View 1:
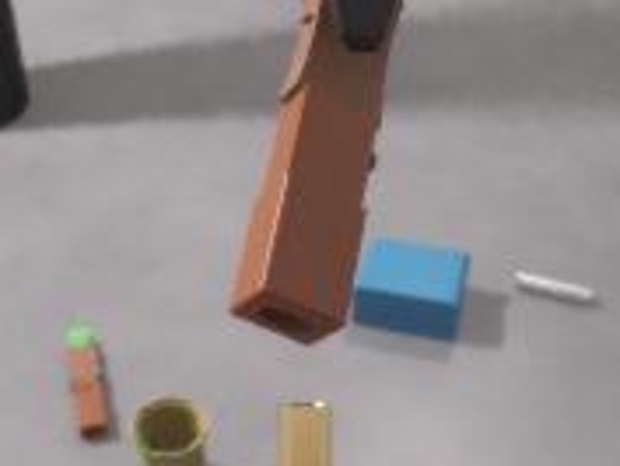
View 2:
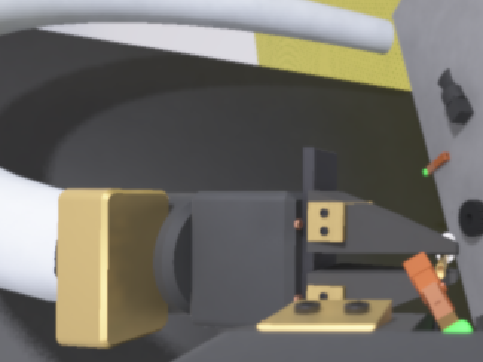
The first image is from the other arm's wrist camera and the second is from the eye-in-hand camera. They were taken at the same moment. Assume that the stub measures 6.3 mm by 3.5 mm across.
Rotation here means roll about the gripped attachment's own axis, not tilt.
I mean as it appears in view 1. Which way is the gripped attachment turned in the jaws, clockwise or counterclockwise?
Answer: Clockwise

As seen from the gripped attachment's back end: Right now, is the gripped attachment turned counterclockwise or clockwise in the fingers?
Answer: Counterclockwise
